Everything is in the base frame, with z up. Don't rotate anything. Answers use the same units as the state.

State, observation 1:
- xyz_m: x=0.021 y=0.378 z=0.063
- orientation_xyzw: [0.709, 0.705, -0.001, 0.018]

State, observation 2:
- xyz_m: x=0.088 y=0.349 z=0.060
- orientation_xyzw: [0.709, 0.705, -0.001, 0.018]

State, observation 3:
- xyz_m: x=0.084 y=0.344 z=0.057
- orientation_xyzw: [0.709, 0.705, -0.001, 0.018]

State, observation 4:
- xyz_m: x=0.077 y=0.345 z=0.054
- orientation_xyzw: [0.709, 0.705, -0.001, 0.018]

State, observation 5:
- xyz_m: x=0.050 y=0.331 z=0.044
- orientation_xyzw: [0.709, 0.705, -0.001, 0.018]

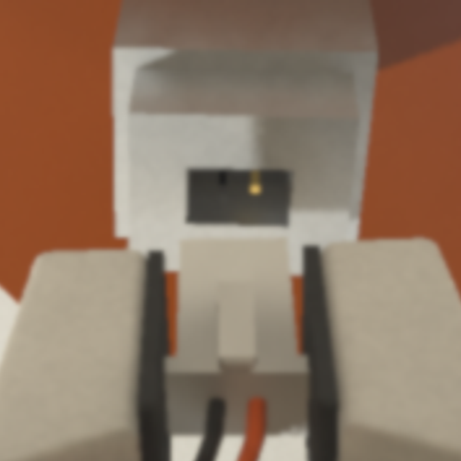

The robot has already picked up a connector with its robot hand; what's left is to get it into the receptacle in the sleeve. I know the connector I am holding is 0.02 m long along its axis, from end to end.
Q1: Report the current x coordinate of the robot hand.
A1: 0.050 m
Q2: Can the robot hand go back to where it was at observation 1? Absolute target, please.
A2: x=0.021 y=0.378 z=0.063
